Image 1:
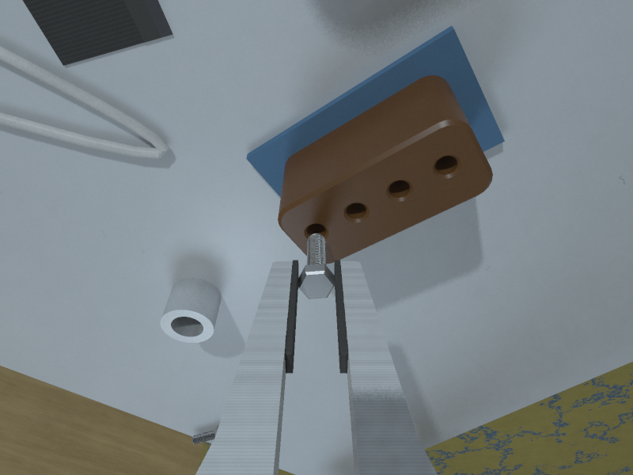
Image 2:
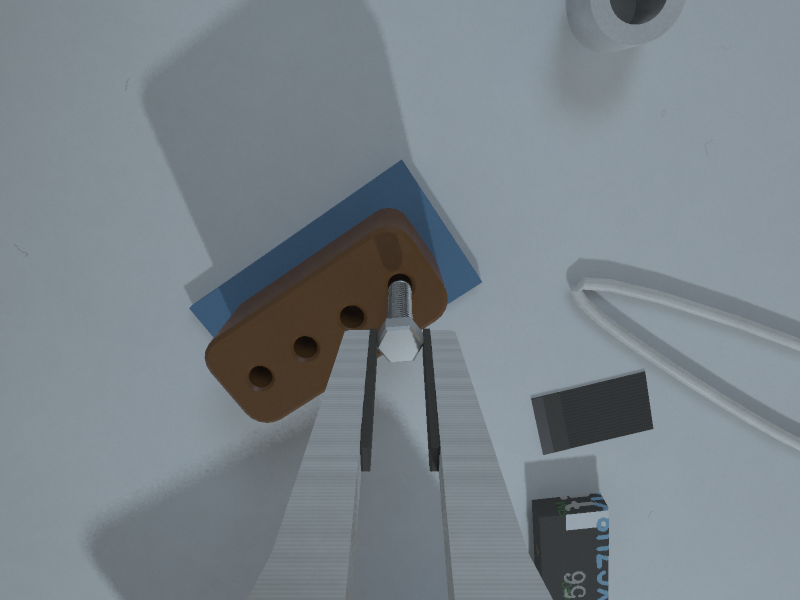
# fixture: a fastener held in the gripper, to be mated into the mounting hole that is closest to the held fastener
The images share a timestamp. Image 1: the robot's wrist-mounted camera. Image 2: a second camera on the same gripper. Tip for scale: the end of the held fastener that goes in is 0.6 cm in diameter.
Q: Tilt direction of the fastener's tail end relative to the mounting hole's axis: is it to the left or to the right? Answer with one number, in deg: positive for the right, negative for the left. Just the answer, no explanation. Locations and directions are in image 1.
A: +1
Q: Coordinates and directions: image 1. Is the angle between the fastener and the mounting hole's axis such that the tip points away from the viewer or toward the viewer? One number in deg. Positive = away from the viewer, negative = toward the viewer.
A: +12
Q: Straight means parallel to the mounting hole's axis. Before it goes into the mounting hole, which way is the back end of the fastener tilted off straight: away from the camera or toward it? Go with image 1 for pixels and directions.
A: The back end is tilted 12° toward the camera.
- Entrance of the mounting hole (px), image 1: x=316, y=232
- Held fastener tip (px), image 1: x=316, y=240
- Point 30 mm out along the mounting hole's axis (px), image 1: x=314, y=300
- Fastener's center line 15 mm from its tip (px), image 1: x=316, y=265
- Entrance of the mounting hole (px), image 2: x=400, y=286
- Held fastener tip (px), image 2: x=399, y=290
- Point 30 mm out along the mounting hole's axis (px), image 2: x=402, y=325
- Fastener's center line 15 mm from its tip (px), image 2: x=399, y=320
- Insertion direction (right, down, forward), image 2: [-0.02, -0.30, 0.95]
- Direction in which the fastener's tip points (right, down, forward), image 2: [0.00, -0.49, 0.87]
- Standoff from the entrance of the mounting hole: 3.9 mm
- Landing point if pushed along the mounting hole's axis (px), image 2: x=399, y=285
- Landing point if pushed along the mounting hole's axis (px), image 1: x=316, y=233
